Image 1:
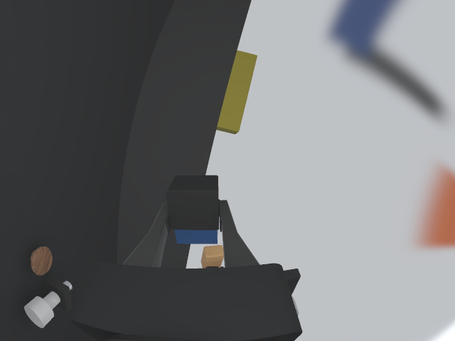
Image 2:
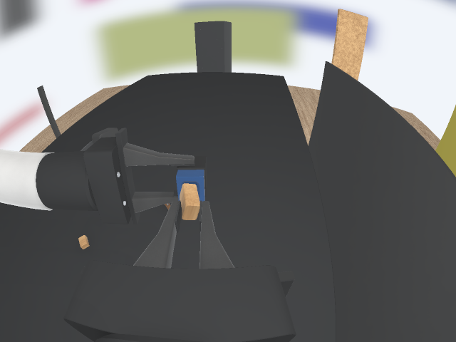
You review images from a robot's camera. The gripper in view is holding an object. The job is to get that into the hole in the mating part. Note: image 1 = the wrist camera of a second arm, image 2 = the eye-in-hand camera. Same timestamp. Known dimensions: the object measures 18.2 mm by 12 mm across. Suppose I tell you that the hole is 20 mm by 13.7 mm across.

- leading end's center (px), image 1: (214, 250)
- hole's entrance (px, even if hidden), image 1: (198, 234)
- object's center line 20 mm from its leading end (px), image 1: (211, 261)
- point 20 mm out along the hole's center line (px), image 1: (200, 250)
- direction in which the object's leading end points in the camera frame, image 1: [0.20, -0.84, -0.51]
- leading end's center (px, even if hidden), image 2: (187, 191)
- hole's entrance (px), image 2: (190, 191)
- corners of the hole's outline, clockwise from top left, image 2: (182, 182), (197, 182), (198, 199), (184, 200)
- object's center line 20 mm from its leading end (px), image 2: (190, 208)
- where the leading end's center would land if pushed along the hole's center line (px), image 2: (189, 180)
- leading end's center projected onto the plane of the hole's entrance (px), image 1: (213, 234)
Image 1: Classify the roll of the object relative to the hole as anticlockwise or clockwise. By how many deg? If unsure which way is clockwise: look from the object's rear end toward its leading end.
clockwise, 16°
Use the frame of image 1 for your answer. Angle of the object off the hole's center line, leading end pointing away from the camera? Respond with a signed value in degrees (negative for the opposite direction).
-12
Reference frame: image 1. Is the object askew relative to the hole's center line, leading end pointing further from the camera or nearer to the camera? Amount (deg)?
nearer, 12°
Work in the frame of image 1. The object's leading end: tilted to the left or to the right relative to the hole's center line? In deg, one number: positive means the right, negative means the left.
+10
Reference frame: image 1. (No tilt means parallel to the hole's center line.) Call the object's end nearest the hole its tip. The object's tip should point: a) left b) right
a
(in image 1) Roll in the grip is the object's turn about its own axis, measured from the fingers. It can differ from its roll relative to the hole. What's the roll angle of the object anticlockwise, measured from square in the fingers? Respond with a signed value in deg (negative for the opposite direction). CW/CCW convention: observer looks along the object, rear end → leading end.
-17
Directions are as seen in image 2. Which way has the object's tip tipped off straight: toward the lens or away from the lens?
Toward the lens, by 9°.
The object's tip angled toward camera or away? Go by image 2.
toward
